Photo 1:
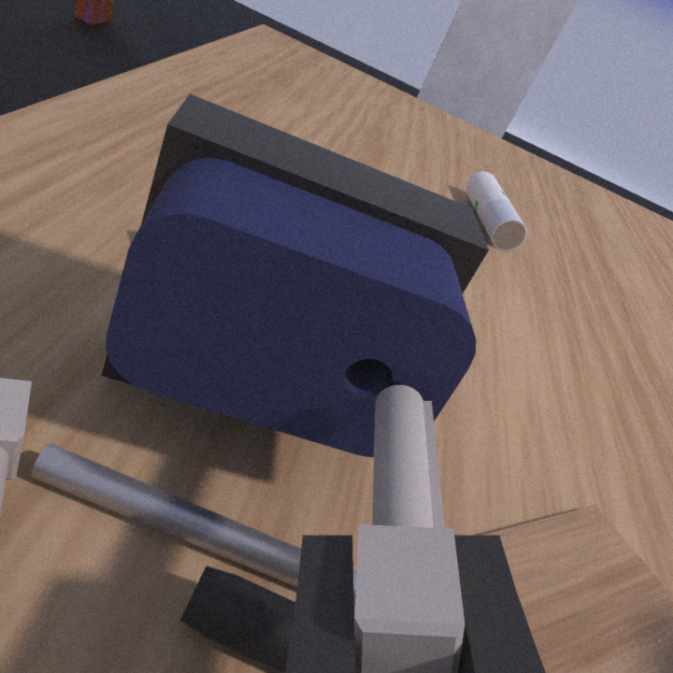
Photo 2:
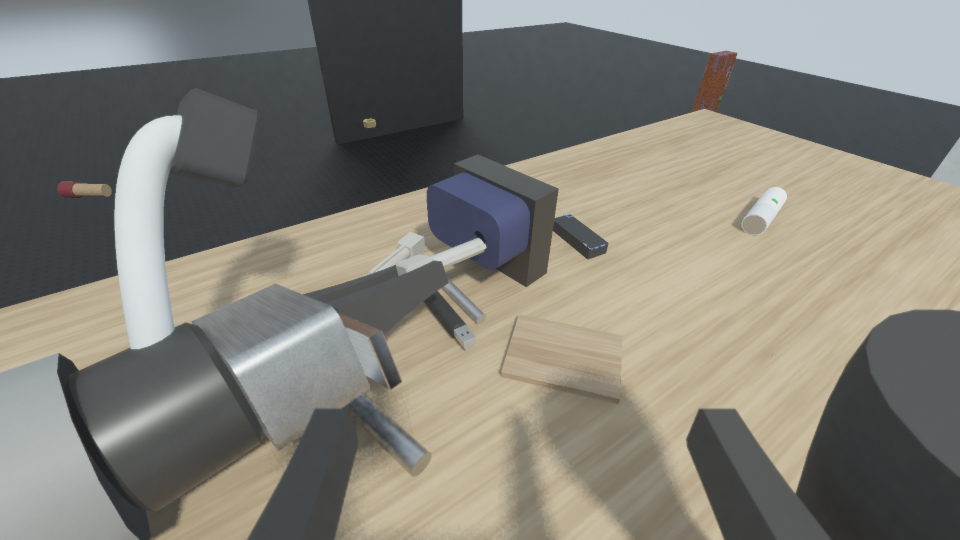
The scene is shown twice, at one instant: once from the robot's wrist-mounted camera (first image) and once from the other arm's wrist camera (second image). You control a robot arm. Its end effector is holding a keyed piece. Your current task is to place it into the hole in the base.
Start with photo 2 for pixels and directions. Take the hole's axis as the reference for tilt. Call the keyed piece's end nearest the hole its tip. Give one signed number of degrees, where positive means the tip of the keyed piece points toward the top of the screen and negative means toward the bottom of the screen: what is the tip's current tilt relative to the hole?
-6
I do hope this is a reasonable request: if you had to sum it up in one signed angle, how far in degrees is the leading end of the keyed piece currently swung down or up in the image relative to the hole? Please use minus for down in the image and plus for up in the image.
-6°
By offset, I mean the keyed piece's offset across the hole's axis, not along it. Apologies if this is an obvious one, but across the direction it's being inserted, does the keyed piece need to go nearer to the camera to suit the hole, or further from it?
further
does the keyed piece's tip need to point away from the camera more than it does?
yes
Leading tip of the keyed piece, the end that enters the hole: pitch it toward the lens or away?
Away
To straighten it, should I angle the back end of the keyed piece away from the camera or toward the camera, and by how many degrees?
Toward the camera, 2 degrees
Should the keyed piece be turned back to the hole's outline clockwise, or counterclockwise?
clockwise
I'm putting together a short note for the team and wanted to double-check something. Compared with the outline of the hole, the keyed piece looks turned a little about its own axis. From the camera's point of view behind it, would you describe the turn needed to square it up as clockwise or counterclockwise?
Clockwise
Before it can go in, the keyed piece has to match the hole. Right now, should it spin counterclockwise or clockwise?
clockwise
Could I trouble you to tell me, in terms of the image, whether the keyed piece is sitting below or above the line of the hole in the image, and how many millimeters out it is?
Below, 4.1 mm
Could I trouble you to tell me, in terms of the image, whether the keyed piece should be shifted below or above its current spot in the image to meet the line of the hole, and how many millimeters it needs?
Above, 4.1 mm
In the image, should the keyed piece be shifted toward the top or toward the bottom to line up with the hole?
Toward the top
